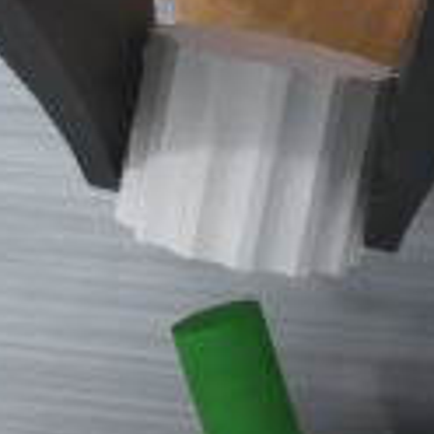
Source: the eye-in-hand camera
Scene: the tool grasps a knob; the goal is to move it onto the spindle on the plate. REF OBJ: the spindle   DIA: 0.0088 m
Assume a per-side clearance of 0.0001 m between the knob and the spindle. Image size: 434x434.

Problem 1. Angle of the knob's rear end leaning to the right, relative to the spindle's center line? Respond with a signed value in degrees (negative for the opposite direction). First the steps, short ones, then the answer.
Leading end at (237, 234)
10 mm back along its center line: (257, 134)
If it were straight, that would be at (207, 135)
The difference has a component of 48.5 px to the right
At about 10.5 px/mm, that's 48.5 / 10.5 = 4.6 mm
Its rear end leans asin(4.6 / 10) = 27° that way, so its leading end points to the left
Final answer: 27
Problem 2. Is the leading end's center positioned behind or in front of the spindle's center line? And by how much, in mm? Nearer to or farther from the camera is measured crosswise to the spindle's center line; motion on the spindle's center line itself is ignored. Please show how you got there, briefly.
Leading end at (237, 234), spindle at (215, 316)
Gap along the axis ≈ 5.9 mm
Pushed straight on, it lands at (255, 292)
Its miss has a component of 10.8 px away from the viewer
Scale that way ≈ 2.18 px/mm
Offset = 10.8 / 2.18 = 5.0 mm
Final answer: 5.0 mm behind
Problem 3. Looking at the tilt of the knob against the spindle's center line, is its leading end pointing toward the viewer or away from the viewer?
Away
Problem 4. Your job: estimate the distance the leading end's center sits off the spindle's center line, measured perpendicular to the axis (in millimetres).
6.6
